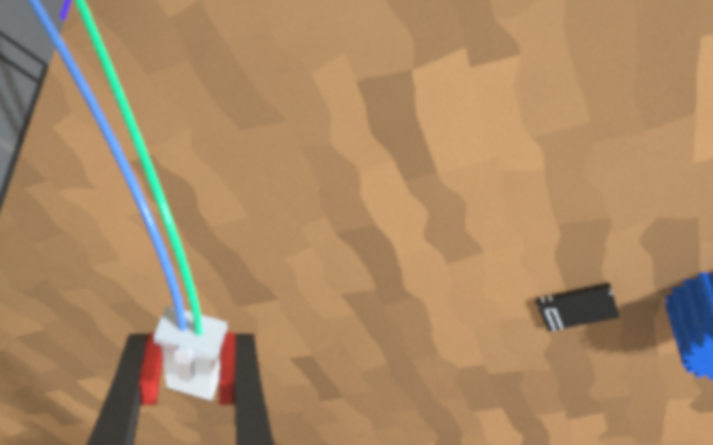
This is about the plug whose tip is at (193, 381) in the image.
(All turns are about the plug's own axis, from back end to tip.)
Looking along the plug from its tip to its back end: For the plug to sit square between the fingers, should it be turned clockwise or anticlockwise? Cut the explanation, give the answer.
Clockwise
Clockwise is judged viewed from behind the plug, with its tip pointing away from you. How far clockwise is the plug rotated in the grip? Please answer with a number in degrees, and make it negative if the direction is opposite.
16.6
